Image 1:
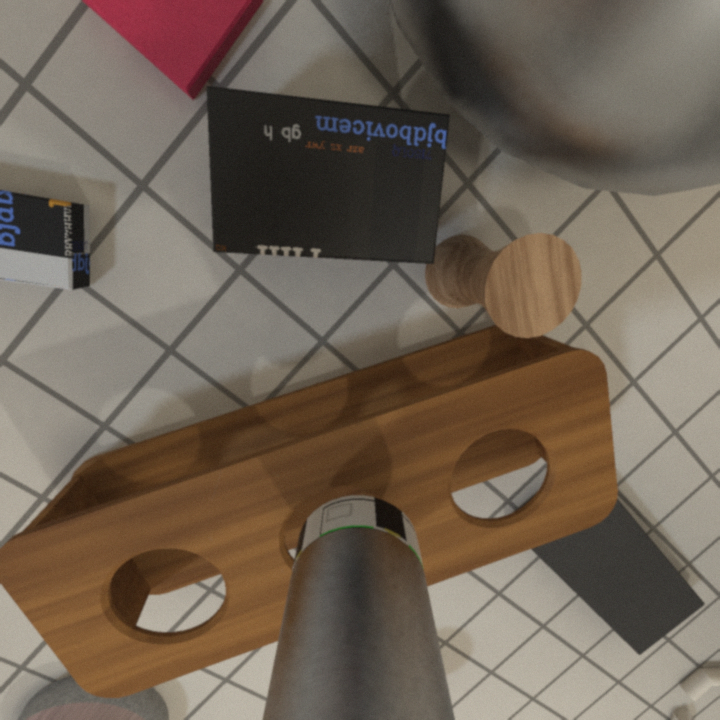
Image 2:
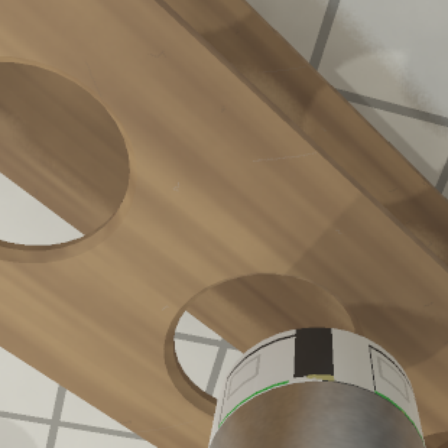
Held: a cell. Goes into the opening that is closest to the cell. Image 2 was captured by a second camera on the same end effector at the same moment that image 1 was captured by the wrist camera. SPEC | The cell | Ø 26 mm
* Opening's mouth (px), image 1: [339, 537]
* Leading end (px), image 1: [357, 546]
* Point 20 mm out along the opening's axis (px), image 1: [349, 608]
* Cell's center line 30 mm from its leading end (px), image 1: [358, 694]
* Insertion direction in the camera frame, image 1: [-0.15, -0.28, 0.95]
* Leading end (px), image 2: [316, 411]
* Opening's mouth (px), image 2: [265, 354]
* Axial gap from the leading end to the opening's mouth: 10.4 mm
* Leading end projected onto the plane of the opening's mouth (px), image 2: [312, 352]
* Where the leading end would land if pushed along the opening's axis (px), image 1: [351, 515]
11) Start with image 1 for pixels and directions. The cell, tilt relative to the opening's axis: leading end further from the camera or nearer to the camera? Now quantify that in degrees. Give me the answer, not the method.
Further, 2 degrees
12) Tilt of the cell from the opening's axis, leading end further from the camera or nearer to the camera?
Further
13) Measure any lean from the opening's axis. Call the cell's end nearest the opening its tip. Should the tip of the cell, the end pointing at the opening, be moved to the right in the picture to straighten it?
No
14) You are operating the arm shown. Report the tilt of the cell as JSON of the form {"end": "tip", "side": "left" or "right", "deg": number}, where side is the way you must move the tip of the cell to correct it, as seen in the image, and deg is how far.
{"end": "tip", "side": "left", "deg": 8}
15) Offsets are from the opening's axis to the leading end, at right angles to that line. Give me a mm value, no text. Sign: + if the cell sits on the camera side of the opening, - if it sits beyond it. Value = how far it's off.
5.6
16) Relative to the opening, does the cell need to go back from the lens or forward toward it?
Back from the lens, 5.6 mm.
